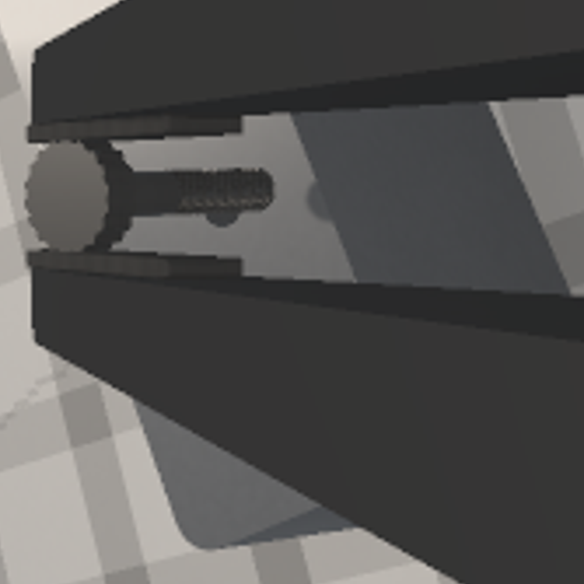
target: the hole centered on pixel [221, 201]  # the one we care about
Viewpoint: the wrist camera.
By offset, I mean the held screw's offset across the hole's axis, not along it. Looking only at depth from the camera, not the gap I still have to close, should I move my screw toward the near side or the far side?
Toward the far side.
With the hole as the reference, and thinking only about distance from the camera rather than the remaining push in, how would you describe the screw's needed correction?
Further from the camera
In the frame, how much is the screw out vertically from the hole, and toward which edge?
0.8 mm, toward the top edge
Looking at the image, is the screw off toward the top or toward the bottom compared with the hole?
It's off toward the top of the image.
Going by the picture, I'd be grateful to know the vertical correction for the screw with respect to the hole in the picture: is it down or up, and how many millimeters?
Down, 0.8 mm
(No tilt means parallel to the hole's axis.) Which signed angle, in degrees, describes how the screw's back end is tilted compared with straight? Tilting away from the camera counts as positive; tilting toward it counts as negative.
+2°
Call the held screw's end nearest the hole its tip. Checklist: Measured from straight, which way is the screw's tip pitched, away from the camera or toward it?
The tip is pitched 2° toward the camera.
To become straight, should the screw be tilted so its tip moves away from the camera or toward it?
It should be tilted so its tip moves away from the camera.
